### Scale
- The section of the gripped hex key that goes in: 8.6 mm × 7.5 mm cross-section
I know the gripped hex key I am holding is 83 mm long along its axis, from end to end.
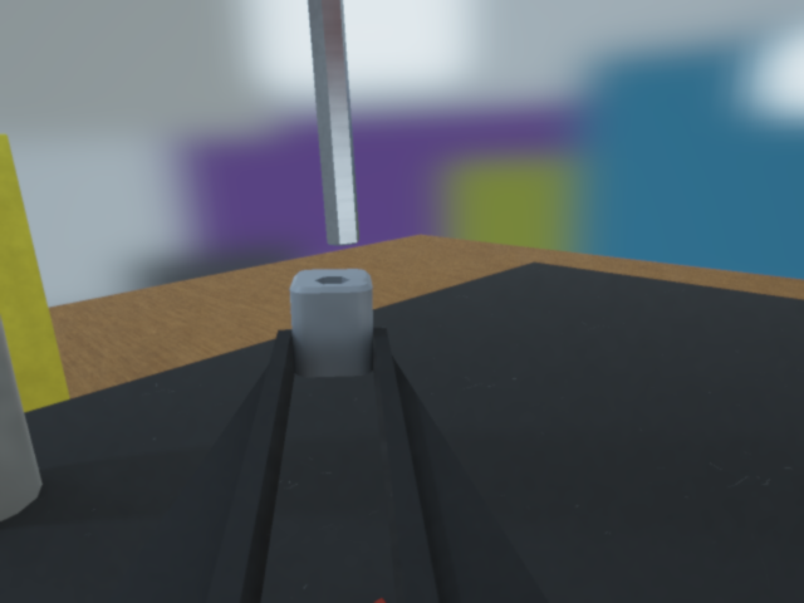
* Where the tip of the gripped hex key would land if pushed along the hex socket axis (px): (344, 278)
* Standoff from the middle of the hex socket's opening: 9.2 mm
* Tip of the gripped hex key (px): (343, 243)
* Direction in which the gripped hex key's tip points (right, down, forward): [0.05, 0.96, 0.28]
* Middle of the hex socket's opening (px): (332, 280)
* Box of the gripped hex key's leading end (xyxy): [330, 241, 357, 245]
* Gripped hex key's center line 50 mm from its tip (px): (327, 25)
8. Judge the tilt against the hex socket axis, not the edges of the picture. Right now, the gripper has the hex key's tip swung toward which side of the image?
Right
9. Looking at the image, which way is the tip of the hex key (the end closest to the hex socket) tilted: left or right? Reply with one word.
right
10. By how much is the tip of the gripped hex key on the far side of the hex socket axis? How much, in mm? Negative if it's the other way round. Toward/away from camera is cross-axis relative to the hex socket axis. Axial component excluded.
1.5
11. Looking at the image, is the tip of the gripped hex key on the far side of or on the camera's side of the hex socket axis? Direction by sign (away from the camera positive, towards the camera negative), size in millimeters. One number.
1.5
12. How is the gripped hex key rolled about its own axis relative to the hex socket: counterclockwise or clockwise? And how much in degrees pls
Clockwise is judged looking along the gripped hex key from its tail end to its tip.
Counterclockwise, 19°
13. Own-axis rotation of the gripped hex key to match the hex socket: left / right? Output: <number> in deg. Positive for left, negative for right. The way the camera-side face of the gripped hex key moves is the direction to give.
19
